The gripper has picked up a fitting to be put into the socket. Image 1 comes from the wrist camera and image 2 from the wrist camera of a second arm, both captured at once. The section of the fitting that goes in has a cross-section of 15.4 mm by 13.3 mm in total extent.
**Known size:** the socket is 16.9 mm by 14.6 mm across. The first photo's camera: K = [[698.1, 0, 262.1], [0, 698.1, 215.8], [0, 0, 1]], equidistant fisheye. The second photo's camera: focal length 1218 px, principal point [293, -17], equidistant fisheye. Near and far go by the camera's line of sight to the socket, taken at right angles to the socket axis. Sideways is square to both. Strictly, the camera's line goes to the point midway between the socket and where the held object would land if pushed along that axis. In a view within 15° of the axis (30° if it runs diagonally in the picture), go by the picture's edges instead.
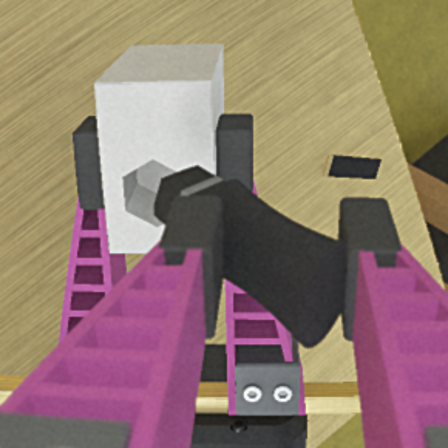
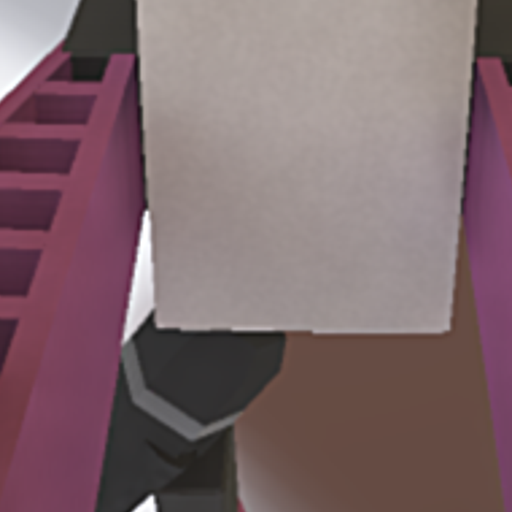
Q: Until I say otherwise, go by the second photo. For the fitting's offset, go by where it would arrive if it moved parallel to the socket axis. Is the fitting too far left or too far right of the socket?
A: left
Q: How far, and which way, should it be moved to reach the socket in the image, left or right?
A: 6.9 mm right
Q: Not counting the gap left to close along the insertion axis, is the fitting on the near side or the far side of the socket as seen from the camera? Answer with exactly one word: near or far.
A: far
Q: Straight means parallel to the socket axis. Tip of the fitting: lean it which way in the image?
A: Left
